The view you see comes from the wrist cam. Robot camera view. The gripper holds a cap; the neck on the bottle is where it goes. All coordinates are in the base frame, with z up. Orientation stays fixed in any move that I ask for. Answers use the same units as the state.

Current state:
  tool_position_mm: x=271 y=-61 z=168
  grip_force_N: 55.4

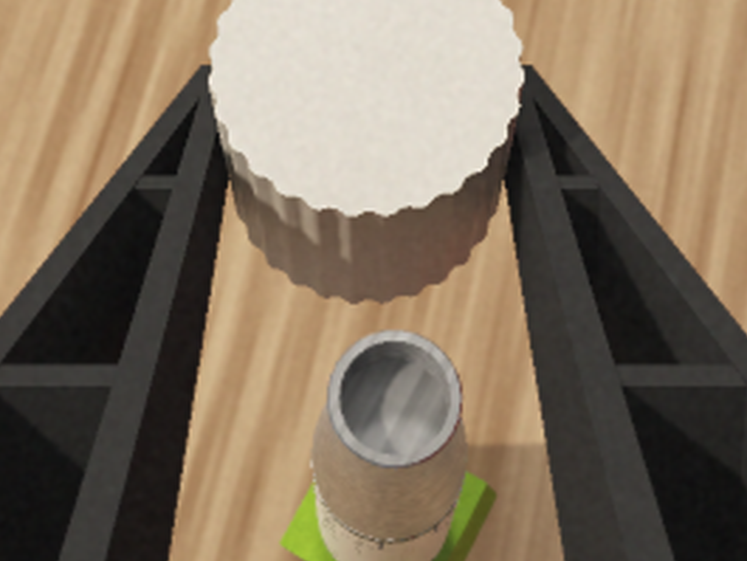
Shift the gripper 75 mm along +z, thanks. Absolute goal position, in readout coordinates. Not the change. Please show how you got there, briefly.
Now at x=271 y=-61 z=168
Move by x=0 y=0 z=75
x: 271 + 0 = 271
y: -61 + 0 = -61
z: 168 + 75 = 243
So: x=271 y=-61 z=243
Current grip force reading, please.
55.4 N
